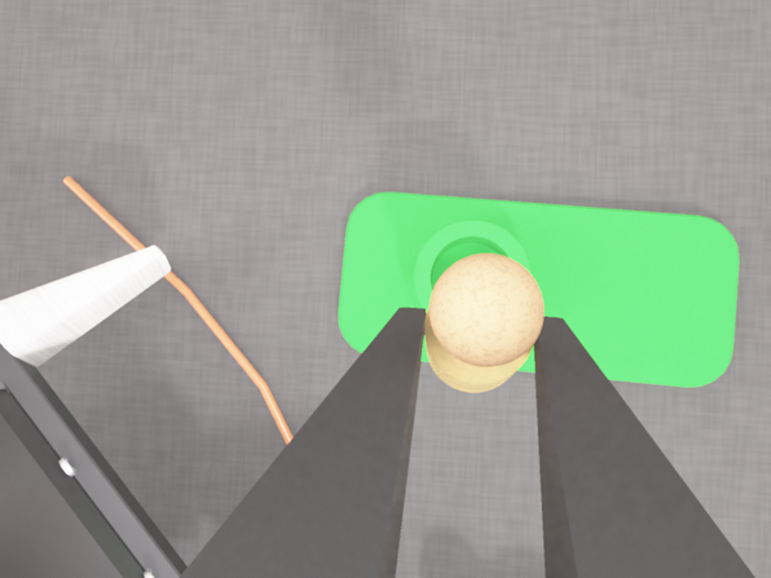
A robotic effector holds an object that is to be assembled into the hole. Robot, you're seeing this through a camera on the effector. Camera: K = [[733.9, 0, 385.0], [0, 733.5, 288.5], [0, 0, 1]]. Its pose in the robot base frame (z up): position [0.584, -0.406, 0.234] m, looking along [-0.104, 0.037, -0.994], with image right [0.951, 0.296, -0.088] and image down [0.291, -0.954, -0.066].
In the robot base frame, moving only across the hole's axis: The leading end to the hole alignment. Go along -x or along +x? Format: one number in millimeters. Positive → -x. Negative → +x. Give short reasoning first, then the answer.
Move right ≈ 0.7 mm, along [0.95, 0.30, 0.00]
Move down in the image ≈ -17.0 mm, along [0.30, -0.95, 0.00]
x: 0.7 × 0.95 + -17.0 × 0.3 = -4.4 mm
=> 4.4
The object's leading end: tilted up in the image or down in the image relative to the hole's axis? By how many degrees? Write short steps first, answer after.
Leading end at [473, 345]
50 mm back along its center line: [490, 299]
If it were straight, that would be at [483, 348]
The difference has a component of 48.7 px up in the image
At about 6.6 px/mm, that's 48.7 / 6.6 = 7.4 mm
Its back end leans asin(7.4 / 50) = 9° that way, so its leading end points down in the image
=> down, 9°
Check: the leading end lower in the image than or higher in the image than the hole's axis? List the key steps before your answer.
Leading end at [473, 345], hole at [472, 277]
Gap along the axis ≈ 27.4 mm
Pushed straight in, it lands at [470, 343]
Its miss has a component of 66.1 px down in the image
Scale that way ≈ 3.9 px/mm
Offset = 66.1 / 3.9 = 16.9 mm
=> lower
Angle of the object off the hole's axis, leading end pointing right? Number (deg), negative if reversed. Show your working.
Leading end at [473, 345]
50 mm back along its center line: [490, 299]
If it were straight, that would be at [483, 348]
The difference has a component of 7.2 px right
At about 6.65 px/mm, that's 7.2 / 6.65 = 1.1 mm
Its back end leans asin(1.1 / 50) = 1° that way, so its leading end points left
=> -1
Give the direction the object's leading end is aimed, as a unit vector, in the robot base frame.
[0.02, -0.15, -0.99]
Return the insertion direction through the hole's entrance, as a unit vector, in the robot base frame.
[0.00, 0.00, -1.00]
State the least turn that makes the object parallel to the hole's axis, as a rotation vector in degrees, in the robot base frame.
[8, 1, 0]
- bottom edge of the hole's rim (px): [472, 319]
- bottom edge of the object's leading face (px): [474, 390]
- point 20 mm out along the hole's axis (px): [474, 270]
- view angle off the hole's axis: 5°
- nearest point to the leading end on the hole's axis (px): [475, 267]
